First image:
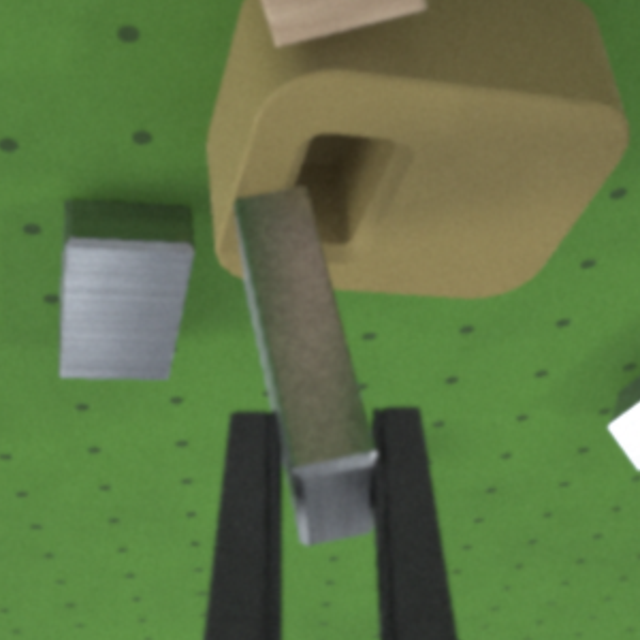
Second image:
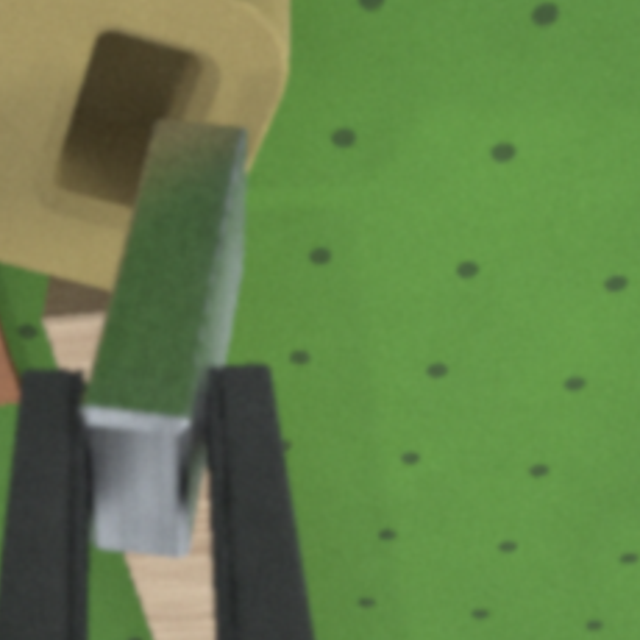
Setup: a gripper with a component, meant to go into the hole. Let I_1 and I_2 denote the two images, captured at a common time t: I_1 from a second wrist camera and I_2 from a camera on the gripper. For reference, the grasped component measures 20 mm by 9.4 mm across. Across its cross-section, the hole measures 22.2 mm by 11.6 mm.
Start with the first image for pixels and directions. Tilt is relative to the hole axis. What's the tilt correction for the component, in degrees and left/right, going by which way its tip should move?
5° right

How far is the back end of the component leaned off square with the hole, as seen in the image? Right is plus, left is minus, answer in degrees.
5°

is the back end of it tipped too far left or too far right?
right

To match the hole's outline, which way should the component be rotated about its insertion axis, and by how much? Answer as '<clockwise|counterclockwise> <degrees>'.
clockwise 17

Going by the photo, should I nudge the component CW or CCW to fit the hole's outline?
Nudge it 17° CW.

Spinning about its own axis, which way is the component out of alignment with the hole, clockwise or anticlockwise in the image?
It's out anticlockwise.

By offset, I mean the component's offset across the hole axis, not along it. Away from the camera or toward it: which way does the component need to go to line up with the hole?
away

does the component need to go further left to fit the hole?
no

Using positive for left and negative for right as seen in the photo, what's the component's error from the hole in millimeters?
+9 mm
